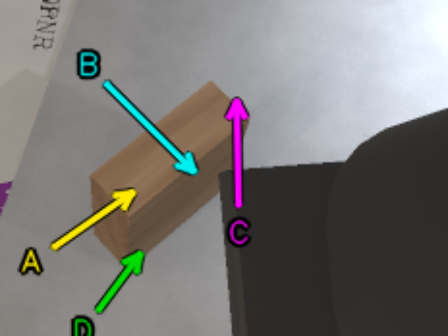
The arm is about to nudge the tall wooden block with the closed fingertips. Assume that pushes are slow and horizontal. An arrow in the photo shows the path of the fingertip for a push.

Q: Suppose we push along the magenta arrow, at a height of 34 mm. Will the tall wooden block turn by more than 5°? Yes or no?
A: Yes
